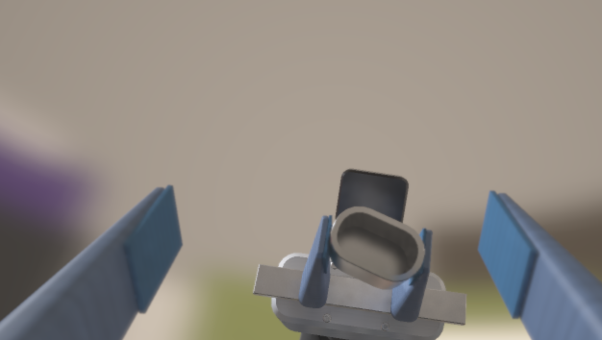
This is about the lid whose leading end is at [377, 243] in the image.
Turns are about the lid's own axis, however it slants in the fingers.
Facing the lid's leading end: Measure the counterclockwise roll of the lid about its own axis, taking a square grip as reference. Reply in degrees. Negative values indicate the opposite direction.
-17
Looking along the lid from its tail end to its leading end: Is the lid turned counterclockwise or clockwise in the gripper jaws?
counterclockwise
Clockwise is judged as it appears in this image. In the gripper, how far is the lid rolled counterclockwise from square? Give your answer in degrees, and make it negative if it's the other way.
-17
